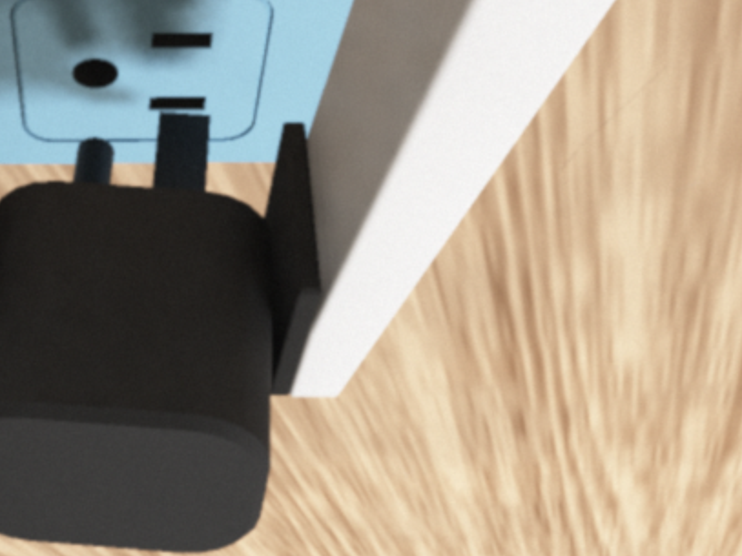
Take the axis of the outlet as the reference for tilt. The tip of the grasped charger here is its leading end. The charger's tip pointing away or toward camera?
away
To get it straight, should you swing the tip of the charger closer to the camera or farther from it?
closer
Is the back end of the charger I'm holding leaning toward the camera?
Yes.
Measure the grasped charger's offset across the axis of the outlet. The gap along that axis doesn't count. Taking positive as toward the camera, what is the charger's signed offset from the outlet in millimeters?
-2 mm
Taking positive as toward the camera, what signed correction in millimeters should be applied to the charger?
+2 mm
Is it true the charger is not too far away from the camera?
No
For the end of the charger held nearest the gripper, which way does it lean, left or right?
left
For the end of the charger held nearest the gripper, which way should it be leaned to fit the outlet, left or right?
right
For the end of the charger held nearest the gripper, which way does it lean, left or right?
left
